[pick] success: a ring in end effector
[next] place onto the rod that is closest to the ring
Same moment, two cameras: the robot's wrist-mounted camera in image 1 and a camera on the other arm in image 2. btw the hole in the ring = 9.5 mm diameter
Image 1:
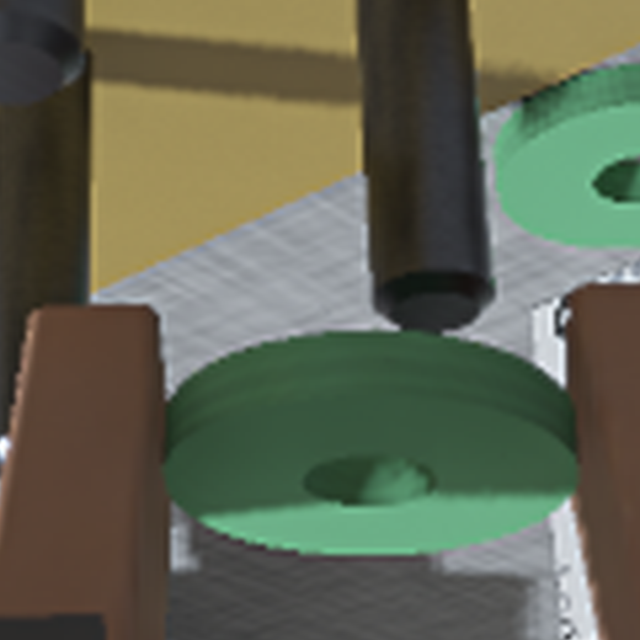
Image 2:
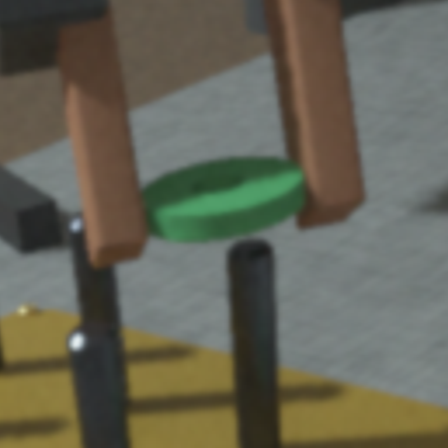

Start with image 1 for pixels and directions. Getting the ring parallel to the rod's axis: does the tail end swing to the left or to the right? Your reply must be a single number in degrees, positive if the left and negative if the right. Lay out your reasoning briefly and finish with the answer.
Leading end at (369, 419)
10 mm back along its center line: (370, 551)
If it were straight, that would be at (376, 551)
The difference has a component of 5.9 px to the left
At about 14.49 px/mm, that's 5.9 / 14.49 = 0.4 mm
Its tail end leans asin(0.4 / 10) = 2° that way, so its leading end points to the right
Final answer: -2
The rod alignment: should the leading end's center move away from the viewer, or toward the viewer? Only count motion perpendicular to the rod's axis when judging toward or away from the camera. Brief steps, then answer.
Image 1: leading end at (369, 419), rod at (434, 314)
Image 2: leading end at (221, 211), rod at (249, 244)
Let g be the gap along the axis, d the offset away from image 1's camera, and s the offset to the right in image 1
s ≈ -5.2 mm
In image 1 it looks 7.2 mm out along the axis: 0.89 g + 0.46 d + 0.01 s = 7.2
In image 2 it looks 5.9 mm out along the axis: 0.94 g - 0.32 d + 0.08 s = 5.9
Solving: g = 7.3 mm, d = 1.7 mm
Final answer: toward
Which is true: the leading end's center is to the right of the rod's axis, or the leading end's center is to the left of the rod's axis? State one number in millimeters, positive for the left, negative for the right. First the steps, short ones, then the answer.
Leading end at (369, 419), rod at (434, 314)
Gap along the axis ≈ 7.3 mm
Pushed straight on, it lands at (364, 328)
Its miss has a component of 71.1 px to the left
Scale that way ≈ 13.78 px/mm
Offset = 71.1 / 13.78 = 5.2 mm
Final answer: 5.2
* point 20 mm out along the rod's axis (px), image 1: (453, 576)
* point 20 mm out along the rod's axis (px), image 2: (244, 129)
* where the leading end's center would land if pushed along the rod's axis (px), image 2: (224, 252)
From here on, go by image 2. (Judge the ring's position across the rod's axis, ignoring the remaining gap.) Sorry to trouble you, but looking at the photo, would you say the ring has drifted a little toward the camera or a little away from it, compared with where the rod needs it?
toward
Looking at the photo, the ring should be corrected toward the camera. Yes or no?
No
